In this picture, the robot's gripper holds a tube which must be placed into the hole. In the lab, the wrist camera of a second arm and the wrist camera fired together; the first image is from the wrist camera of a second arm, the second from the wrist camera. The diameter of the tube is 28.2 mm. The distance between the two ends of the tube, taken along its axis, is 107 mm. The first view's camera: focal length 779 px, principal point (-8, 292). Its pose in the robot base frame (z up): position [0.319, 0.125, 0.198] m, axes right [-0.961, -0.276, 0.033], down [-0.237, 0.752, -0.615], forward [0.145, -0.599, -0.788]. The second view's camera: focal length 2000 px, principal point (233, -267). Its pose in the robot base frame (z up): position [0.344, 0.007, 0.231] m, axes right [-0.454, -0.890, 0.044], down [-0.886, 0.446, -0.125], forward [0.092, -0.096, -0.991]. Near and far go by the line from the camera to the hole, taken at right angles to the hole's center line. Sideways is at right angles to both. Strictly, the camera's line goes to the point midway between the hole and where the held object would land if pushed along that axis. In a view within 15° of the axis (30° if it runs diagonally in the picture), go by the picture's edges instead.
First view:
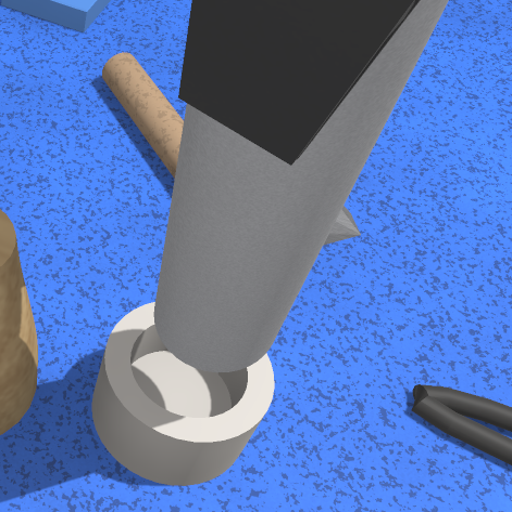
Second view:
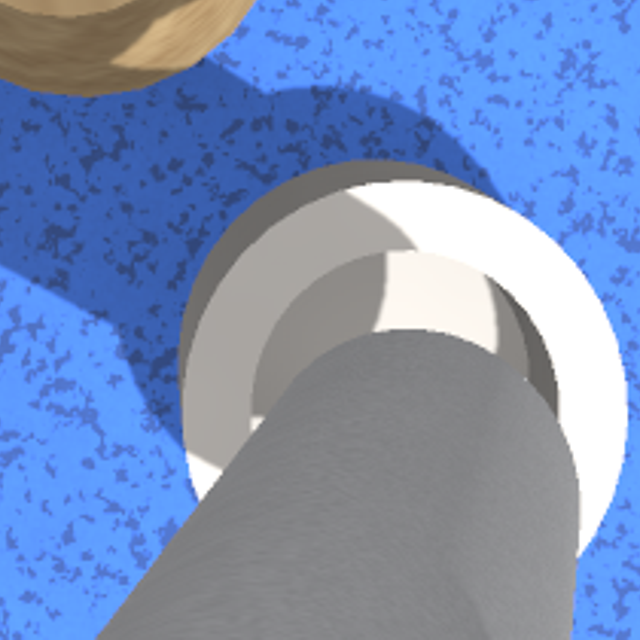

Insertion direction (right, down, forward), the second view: [-0.04, 0.13, 0.99]
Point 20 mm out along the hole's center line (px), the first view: (207, 322)
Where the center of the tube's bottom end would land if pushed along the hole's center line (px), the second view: (378, 428)
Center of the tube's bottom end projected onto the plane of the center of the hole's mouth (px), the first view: (188, 376)
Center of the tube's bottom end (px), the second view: (414, 496)
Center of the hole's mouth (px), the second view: (405, 409)
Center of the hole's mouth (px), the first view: (188, 366)

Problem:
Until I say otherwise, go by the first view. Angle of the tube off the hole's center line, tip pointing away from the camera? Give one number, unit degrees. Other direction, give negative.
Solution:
13
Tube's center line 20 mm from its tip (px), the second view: (387, 566)

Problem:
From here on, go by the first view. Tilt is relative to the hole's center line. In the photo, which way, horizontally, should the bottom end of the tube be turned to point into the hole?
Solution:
Left

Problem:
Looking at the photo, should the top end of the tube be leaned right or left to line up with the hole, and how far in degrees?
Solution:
Right, 3°
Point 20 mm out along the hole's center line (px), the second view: (434, 456)
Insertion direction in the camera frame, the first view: [-0.03, 0.62, 0.79]
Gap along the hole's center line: 2.67 cm

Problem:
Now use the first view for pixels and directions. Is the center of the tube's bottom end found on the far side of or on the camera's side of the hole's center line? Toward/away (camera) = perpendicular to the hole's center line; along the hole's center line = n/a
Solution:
Camera's side

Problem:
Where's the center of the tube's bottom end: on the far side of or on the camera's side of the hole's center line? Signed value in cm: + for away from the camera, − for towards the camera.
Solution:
-0.31
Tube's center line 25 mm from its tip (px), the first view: (231, 264)
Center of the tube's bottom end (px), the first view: (215, 316)

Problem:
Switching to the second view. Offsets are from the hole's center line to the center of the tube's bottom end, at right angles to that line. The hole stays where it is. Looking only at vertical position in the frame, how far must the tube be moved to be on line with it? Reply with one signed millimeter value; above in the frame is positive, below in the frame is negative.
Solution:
+1.8 mm

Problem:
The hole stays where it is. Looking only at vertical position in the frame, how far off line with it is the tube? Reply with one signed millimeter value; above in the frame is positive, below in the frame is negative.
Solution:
-1.8 mm
